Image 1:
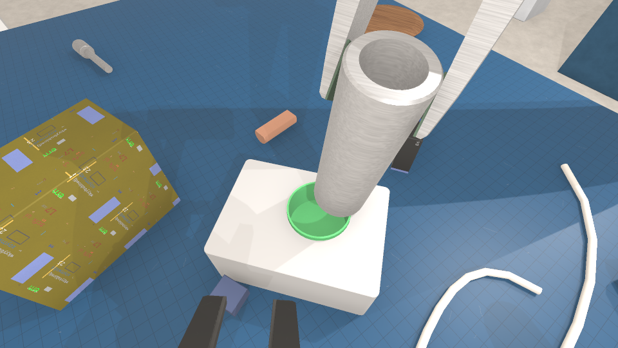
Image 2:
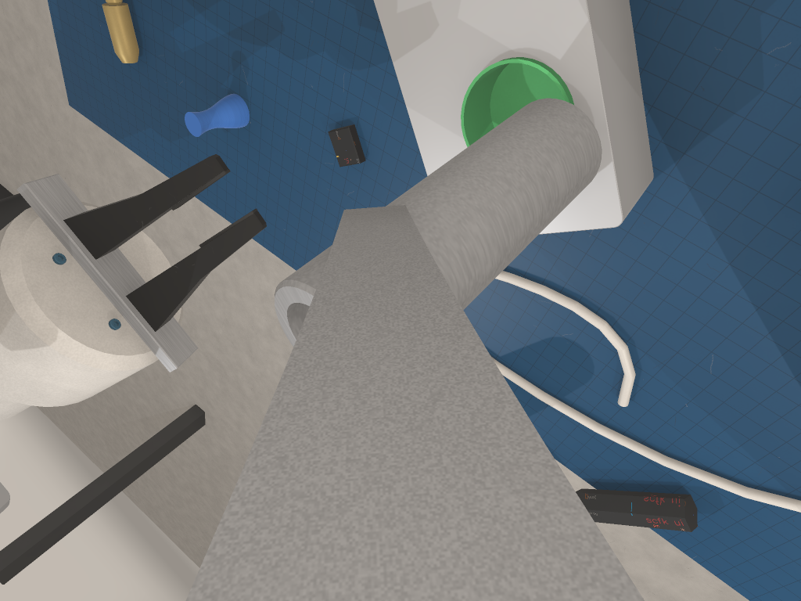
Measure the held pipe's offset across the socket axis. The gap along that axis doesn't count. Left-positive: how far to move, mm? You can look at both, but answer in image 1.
13 mm

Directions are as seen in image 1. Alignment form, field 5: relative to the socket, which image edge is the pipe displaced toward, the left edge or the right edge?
Right edge

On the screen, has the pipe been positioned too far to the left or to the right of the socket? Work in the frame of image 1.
It has been positioned too far to the right.

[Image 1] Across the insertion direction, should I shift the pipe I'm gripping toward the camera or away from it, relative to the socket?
I should shift it toward the camera.

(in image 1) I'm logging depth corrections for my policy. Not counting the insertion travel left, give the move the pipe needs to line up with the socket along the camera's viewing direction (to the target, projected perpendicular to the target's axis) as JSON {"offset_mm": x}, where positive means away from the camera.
{"offset_mm": -13}

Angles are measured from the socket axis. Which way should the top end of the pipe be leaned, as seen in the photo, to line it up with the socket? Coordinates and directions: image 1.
Left

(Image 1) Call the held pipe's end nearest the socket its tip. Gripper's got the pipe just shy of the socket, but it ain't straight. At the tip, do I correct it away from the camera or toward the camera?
Toward
